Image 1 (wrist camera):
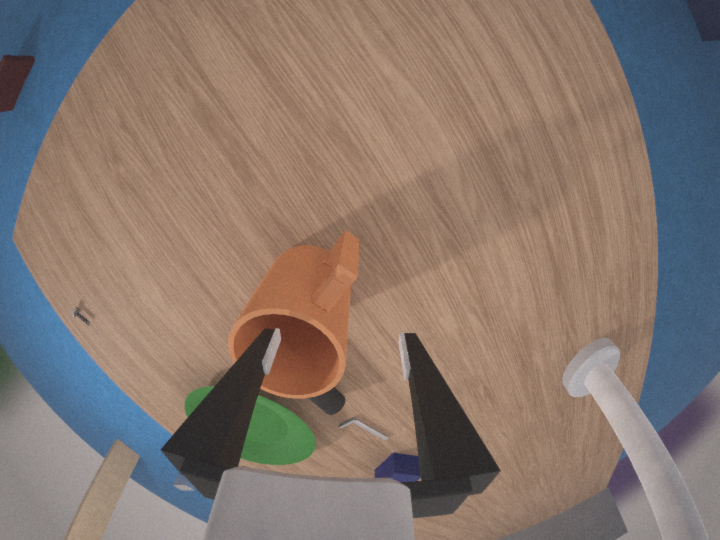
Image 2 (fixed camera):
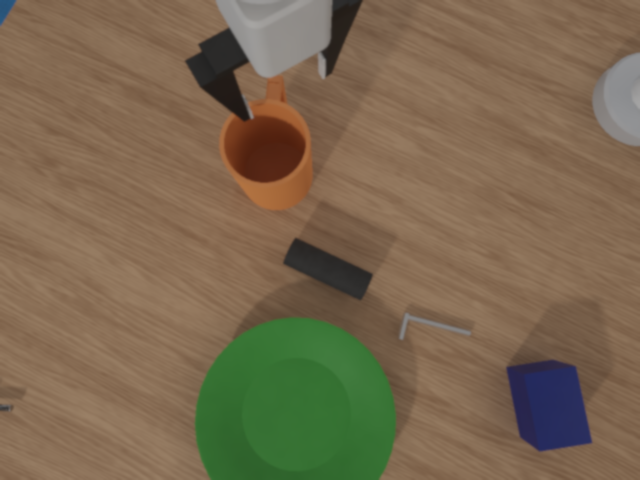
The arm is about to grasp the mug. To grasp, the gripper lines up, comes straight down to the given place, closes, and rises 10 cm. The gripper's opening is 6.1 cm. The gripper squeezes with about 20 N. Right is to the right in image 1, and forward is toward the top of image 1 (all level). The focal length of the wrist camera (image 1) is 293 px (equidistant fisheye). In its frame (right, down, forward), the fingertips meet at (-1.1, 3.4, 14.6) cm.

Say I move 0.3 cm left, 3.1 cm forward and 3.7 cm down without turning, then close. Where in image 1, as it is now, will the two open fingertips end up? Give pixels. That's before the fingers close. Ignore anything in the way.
(283, 251) and (389, 253)

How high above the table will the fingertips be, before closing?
6.2 cm

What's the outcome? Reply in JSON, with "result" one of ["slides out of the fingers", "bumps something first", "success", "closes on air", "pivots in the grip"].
{"result": "slides out of the fingers"}

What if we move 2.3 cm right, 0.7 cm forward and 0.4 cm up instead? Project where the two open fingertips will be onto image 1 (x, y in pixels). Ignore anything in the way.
(321, 329) and (445, 330)

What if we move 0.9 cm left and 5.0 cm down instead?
(285, 287) and (376, 289)

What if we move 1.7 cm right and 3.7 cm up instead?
(300, 388) and (446, 389)

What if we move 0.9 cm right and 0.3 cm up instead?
(295, 337) and (416, 340)

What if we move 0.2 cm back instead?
(281, 336) and (398, 340)

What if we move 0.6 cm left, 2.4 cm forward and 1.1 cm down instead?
(268, 282) and (388, 285)

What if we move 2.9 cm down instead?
(291, 304) and (393, 307)

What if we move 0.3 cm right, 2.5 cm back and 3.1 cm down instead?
(301, 336) and (395, 338)
